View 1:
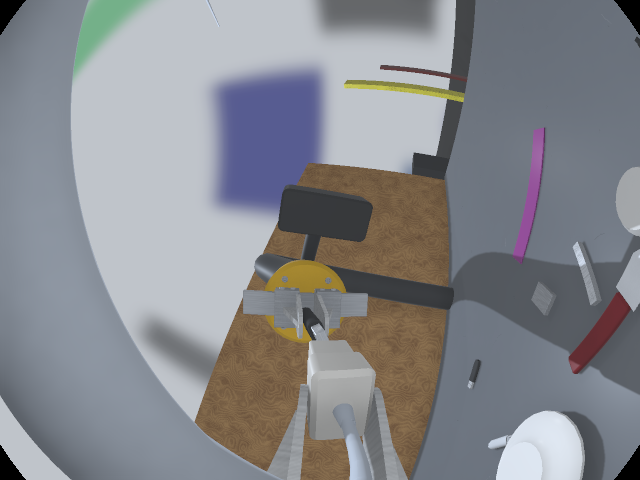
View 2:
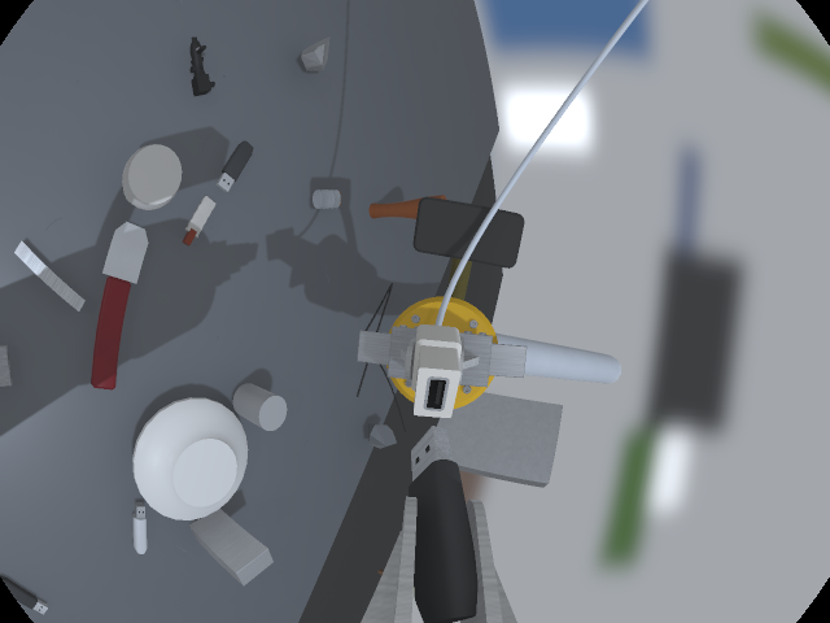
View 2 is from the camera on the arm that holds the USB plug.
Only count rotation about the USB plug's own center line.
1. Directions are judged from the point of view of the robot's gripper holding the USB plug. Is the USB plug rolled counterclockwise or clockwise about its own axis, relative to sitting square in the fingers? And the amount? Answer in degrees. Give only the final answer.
24 deg clockwise
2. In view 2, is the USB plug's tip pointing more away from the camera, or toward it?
away
